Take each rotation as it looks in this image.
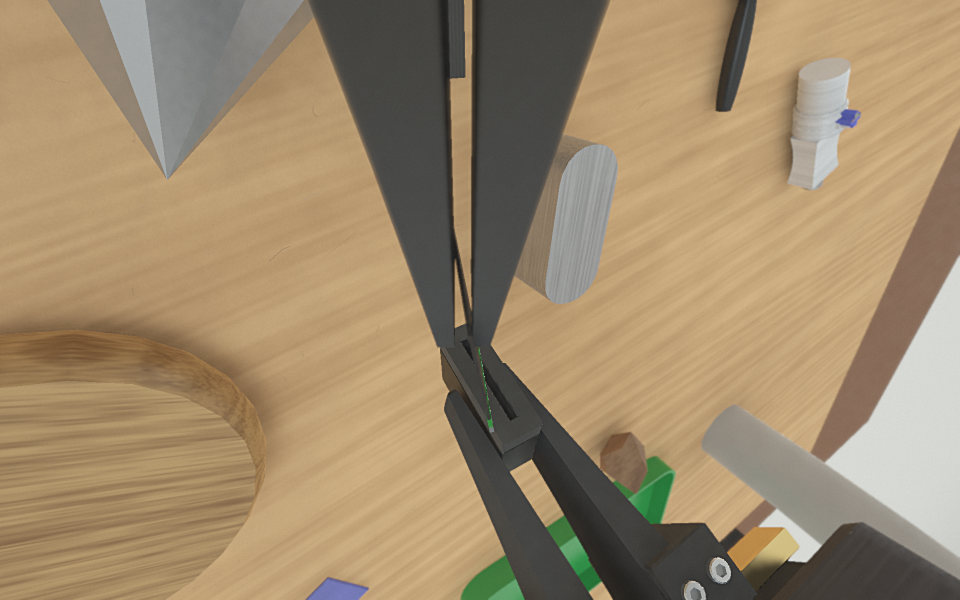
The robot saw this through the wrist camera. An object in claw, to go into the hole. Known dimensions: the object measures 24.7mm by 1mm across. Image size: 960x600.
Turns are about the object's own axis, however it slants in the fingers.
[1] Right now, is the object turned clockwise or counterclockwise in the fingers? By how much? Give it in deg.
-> counterclockwise, 8°
